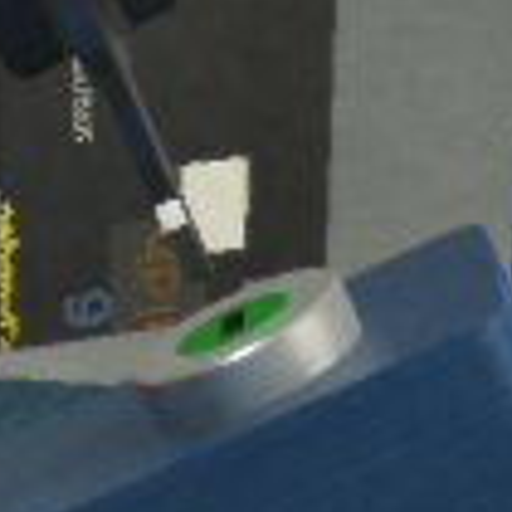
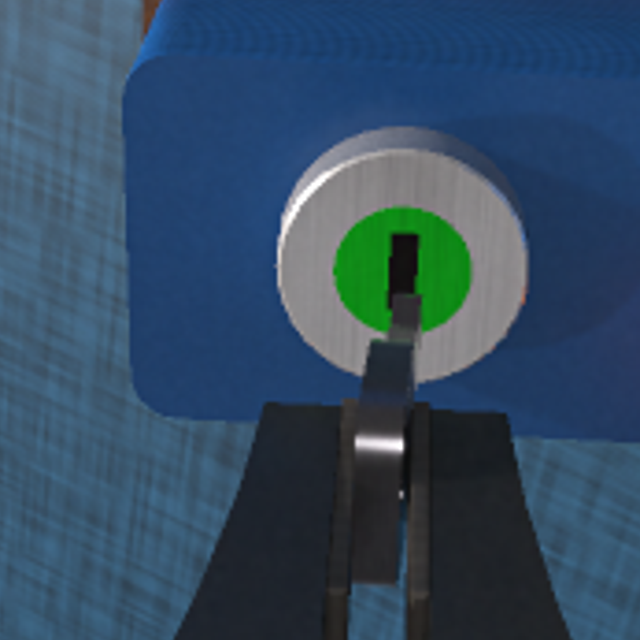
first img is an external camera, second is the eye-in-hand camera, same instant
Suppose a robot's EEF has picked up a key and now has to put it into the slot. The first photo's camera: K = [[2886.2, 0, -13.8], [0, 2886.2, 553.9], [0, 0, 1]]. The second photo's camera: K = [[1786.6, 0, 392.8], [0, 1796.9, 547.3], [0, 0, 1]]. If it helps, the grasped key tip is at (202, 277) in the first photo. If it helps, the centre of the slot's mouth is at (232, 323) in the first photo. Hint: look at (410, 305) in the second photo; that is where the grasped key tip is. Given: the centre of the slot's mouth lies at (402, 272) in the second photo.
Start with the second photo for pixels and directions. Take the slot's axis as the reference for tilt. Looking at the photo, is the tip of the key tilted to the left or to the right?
To the right.

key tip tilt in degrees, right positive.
3.2

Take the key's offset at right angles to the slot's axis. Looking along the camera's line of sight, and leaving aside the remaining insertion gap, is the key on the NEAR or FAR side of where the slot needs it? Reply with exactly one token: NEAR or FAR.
FAR

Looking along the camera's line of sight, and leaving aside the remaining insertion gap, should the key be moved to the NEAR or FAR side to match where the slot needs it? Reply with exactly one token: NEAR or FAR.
NEAR

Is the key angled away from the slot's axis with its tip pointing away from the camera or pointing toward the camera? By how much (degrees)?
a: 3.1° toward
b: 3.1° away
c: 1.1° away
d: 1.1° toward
b

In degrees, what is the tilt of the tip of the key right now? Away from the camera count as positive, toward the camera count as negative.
+3.1°

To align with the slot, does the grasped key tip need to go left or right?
left

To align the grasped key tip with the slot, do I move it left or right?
left

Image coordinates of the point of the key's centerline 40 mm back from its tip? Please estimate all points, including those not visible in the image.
(380, 487)

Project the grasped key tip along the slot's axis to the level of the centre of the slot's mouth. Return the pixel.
(411, 278)

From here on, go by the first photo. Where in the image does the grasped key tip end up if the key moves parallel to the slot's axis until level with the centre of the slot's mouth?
(225, 325)

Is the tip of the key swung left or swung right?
It's swung left.
